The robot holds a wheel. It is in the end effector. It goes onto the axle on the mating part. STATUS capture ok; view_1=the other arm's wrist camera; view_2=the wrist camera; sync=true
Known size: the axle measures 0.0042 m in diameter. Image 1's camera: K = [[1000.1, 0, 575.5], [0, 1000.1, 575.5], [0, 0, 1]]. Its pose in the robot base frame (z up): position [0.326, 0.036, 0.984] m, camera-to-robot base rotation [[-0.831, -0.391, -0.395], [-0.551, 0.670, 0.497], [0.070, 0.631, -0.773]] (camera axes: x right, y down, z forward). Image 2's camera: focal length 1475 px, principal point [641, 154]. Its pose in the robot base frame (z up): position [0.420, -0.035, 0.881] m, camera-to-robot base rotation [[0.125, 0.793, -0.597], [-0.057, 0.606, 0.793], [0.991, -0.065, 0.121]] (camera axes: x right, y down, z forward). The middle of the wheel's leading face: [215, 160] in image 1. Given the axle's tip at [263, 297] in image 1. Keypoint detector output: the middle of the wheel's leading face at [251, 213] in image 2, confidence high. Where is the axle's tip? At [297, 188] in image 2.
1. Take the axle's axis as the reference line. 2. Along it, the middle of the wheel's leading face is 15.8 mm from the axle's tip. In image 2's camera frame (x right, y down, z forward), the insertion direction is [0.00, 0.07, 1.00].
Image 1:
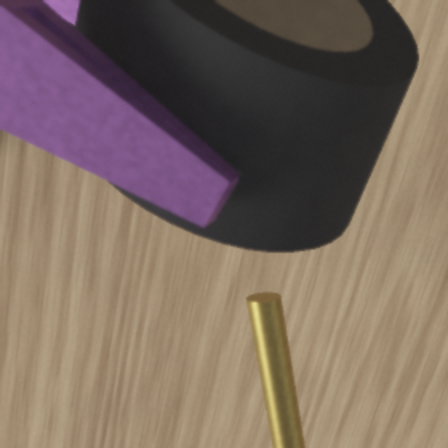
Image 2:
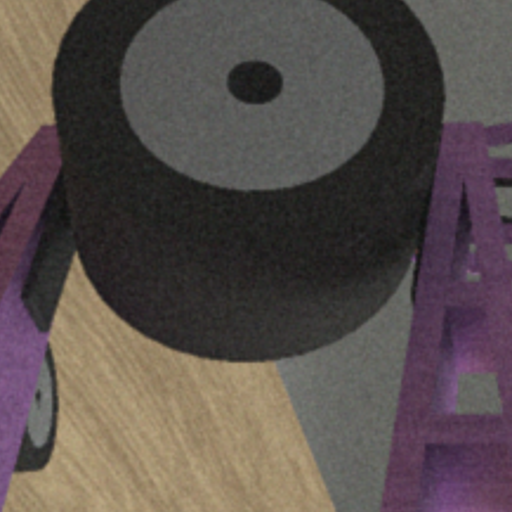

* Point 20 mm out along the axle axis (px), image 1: [234, 122]
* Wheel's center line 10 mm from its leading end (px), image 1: [239, 83]
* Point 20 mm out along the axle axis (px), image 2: [248, 178]
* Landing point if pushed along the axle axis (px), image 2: [289, 217]
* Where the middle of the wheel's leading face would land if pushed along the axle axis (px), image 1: [239, 295]
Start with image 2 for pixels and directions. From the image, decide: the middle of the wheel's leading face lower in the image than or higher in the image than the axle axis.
Lower
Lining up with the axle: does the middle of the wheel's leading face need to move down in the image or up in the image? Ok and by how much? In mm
3.2 mm up
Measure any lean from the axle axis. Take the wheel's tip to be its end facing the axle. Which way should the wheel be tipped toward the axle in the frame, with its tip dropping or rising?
rising
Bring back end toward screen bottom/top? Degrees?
Toward screen bottom, 30°
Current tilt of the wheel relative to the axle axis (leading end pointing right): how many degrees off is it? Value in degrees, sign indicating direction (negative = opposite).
-13
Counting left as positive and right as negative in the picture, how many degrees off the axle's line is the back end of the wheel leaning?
-13°
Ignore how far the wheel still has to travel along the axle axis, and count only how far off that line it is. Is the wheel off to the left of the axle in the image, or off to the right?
It's off to the left.
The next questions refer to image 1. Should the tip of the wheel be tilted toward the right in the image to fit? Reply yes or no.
yes
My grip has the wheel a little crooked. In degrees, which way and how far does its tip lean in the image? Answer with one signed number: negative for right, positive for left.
24°
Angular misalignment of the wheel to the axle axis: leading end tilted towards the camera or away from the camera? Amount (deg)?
24° away
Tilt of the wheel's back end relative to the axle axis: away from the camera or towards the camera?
Towards
